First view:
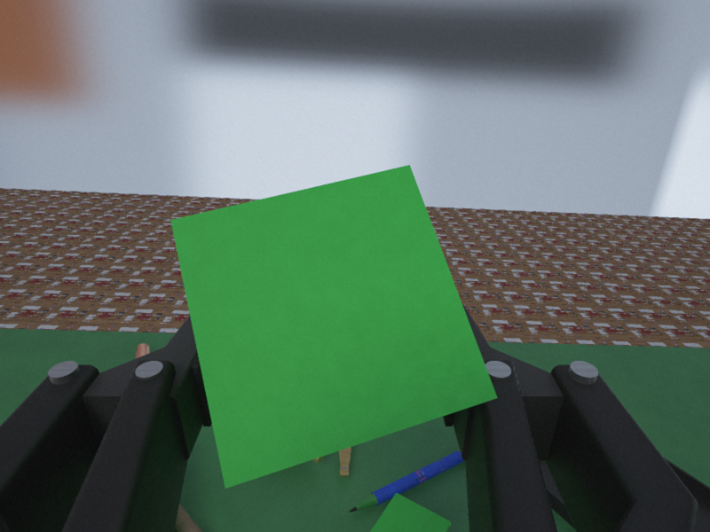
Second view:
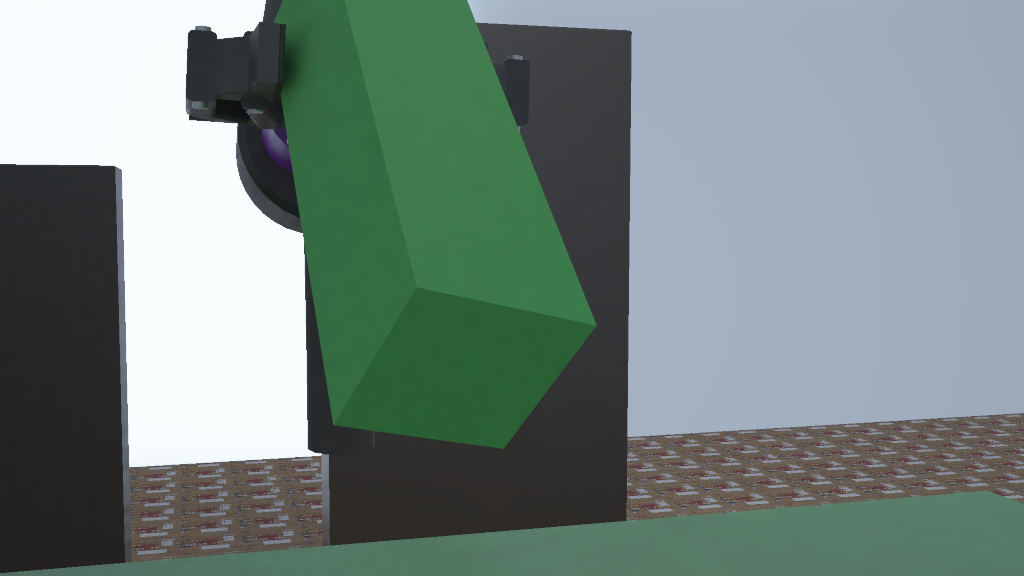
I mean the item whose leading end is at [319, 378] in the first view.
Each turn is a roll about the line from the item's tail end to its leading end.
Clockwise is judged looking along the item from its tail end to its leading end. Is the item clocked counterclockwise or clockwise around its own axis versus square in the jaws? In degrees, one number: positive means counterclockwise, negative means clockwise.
17
